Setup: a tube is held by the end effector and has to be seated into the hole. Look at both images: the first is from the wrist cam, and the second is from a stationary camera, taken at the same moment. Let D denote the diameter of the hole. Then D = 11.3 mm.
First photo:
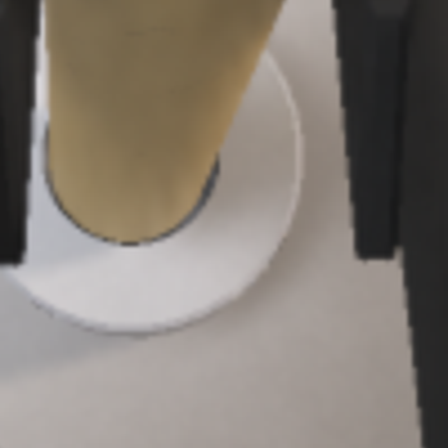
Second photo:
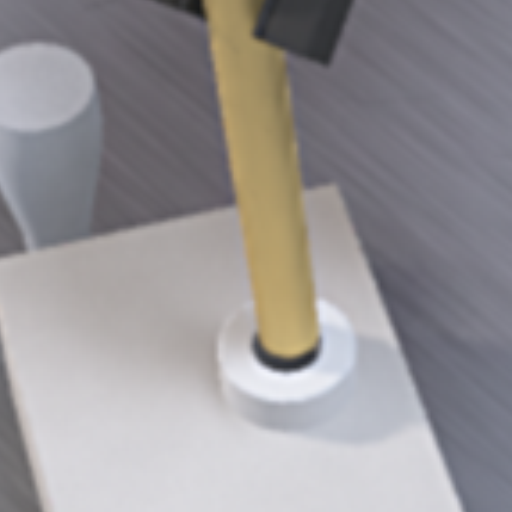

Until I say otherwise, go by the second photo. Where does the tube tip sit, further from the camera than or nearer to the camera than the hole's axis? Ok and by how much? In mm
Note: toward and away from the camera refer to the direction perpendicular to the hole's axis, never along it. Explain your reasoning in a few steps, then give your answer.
Bottom at (289, 331), hole at (287, 345)
Gap along the axis ≈ 2.7 mm
Pushed straight in, it lands at (290, 341)
Its miss has a component of 3.1 px further from the camera
Scale that way ≈ 5.0 px/mm
Offset = 3.1 / 5.0 = 0.6 mm
Answer: Further, 0.6 mm
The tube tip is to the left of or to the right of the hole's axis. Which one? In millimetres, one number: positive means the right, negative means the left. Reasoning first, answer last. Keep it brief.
Bottom at (289, 331), hole at (287, 345)
Gap along the axis ≈ 2.7 mm
Pushed straight in, it lands at (290, 341)
Its miss has a component of 3.0 px to the right
Scale that way ≈ 6.33 px/mm
Offset = 3.0 / 6.33 = 0.5 mm
Answer: +0.5
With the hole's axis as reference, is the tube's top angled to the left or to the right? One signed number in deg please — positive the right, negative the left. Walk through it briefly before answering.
Bottom at (289, 331)
50 mm back along its center line: (257, 113)
If it were straight, that would be at (278, 112)
The difference has a component of 21.5 px to the left
At about 7.12 px/mm, that's 21.5 / 7.12 = 3.0 mm
Its top leans asin(3.0 / 50) = 3° that way, so its bottom points to the right
Answer: -3
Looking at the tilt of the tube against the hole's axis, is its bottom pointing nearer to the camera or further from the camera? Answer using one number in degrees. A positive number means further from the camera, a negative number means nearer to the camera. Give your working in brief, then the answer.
Bottom at (289, 331)
50 mm back along its center line: (257, 113)
If it were straight, that would be at (278, 112)
The difference has a component of 0.5 px nearer to the camera
At about 5.23 px/mm, that's 0.5 / 5.23 = 0.1 mm
Its top leans asin(0.1 / 50) = 0° that way
Answer: 0
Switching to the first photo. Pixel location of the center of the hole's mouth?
(131, 153)
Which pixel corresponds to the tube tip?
(128, 161)
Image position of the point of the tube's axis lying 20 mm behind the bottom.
(138, 111)
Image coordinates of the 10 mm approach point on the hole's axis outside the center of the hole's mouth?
(127, 135)
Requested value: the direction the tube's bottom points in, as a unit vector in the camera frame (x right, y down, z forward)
[-0.04, 0.32, 0.95]
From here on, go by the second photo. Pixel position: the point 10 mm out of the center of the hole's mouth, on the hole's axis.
(285, 305)
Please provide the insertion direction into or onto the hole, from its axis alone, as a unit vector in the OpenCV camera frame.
[-0.01, 0.58, 0.82]
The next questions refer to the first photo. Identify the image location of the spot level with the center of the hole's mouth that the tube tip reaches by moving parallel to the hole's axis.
(129, 166)
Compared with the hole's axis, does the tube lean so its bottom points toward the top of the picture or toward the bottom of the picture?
Down
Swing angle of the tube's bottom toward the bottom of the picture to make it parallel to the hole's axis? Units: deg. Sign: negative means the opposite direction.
-2
